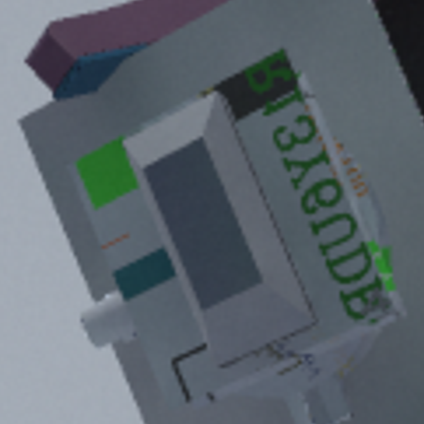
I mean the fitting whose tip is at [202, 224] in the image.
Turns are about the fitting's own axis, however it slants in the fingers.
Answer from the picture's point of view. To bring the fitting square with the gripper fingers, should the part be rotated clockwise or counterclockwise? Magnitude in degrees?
20° counterclockwise
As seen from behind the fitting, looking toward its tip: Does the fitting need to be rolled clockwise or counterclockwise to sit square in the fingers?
Clockwise
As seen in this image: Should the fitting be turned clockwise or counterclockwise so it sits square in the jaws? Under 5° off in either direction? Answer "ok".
Counterclockwise
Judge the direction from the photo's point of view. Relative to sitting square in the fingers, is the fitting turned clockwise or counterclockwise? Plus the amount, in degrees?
20° clockwise
